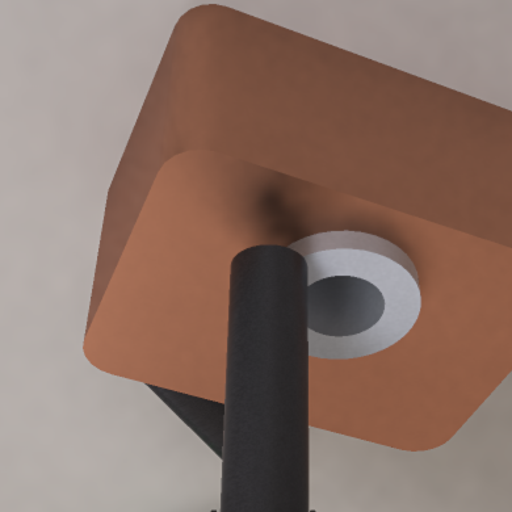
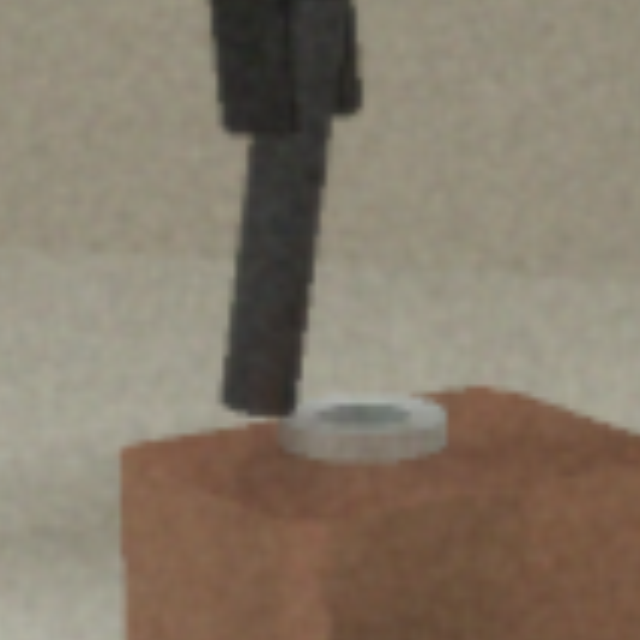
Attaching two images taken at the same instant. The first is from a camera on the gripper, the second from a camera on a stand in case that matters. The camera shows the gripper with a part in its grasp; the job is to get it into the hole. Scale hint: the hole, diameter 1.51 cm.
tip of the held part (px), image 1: (269, 268)
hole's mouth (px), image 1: (340, 306)
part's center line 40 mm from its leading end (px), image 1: (265, 498)
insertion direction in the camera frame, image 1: [0.01, -0.72, 0.69]
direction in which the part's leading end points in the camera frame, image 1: [0.02, -0.83, 0.56]
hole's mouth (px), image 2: (363, 414)
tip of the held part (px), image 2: (258, 403)
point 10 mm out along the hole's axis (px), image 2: (362, 353)
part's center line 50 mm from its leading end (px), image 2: (295, 95)
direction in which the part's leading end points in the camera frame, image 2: [-0.12, 0.86, 0.49]
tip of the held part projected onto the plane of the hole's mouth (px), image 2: (258, 420)
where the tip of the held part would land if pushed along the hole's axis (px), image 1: (269, 255)

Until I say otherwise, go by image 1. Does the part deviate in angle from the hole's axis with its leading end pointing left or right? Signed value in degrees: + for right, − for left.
+1

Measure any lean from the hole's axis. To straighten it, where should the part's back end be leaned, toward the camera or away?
It should be leaned toward the camera.

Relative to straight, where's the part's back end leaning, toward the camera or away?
It's leaning away from the camera.

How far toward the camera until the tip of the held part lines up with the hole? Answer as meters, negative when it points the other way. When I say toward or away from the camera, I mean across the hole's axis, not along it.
-0.0125

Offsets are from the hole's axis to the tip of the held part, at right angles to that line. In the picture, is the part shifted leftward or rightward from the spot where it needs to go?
It's shifted leftward.

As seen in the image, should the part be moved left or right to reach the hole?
Right

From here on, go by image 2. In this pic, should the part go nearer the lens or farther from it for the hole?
Farther

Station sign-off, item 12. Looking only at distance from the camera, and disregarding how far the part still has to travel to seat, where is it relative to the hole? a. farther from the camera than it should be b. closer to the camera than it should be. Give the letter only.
b
